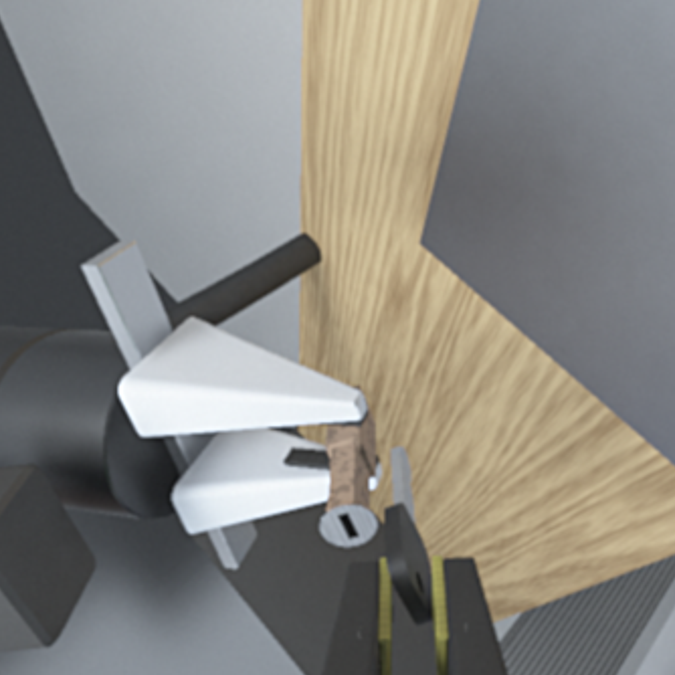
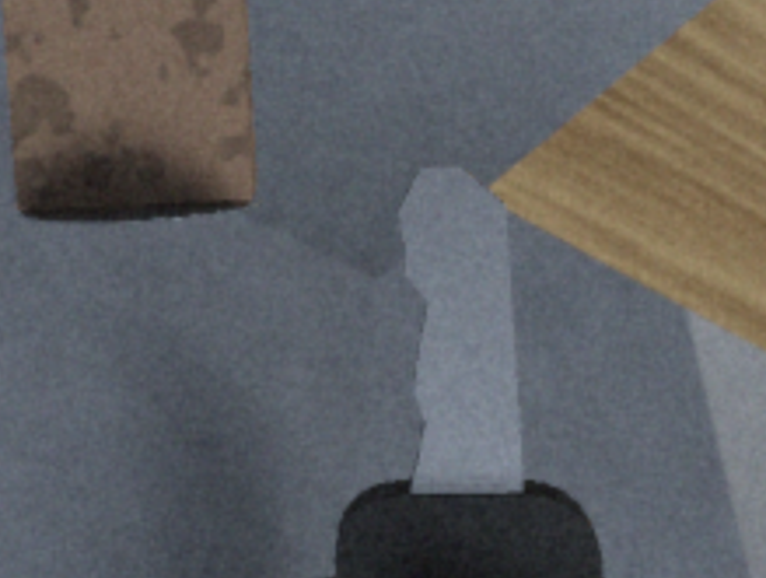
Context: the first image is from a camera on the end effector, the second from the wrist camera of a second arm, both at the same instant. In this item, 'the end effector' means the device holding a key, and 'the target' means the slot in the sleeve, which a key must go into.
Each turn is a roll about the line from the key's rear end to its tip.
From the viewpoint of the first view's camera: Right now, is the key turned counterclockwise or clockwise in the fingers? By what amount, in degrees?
counterclockwise, 19.7°
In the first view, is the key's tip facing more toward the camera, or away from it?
away
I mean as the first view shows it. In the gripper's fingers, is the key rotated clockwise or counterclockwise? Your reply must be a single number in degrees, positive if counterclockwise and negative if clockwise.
19.7
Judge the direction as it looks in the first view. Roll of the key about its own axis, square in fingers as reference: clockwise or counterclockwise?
counterclockwise
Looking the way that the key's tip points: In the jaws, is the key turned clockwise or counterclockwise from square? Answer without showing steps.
counterclockwise
